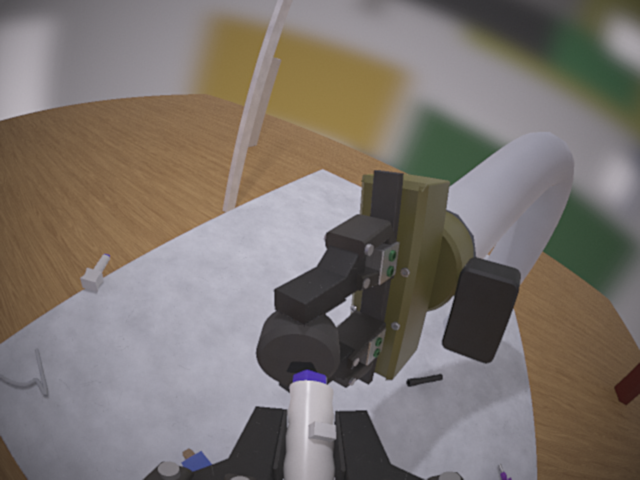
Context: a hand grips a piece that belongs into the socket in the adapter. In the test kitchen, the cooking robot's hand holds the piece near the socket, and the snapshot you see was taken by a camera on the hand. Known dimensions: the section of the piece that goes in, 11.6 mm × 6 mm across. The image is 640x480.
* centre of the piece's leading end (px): x=312, y=376
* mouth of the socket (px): x=301, y=367
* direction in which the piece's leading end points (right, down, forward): [0.00, -0.54, 0.84]
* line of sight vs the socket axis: 44°
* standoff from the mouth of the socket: 12.6 mm
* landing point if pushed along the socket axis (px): x=313, y=352
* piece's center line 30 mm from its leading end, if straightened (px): x=310, y=452
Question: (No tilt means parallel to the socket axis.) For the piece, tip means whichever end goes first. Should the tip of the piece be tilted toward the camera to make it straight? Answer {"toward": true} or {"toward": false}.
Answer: {"toward": false}
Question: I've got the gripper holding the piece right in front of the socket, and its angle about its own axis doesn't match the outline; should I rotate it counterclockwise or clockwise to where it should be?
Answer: Rotate it 28° counterclockwise.
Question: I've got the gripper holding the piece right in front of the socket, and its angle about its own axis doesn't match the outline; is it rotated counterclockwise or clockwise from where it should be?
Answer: It's rotated 28° clockwise from where it should be.
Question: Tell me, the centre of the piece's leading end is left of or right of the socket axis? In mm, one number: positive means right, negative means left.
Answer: +3.9
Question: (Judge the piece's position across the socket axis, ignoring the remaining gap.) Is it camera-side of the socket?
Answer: Yes.
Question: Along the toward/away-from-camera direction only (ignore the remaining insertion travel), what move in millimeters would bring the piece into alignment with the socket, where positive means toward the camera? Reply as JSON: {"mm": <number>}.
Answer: {"mm": -8.2}
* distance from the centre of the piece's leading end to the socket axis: 9.1 mm
